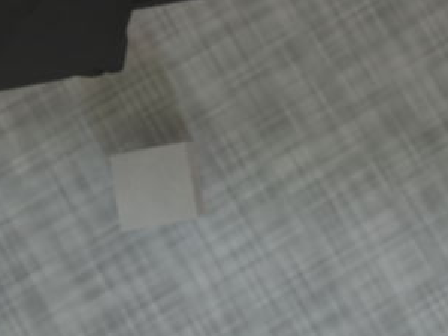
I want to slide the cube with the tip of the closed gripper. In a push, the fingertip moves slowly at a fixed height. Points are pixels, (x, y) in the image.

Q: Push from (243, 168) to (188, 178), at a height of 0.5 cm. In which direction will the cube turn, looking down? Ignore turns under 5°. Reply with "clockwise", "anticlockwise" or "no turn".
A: no turn
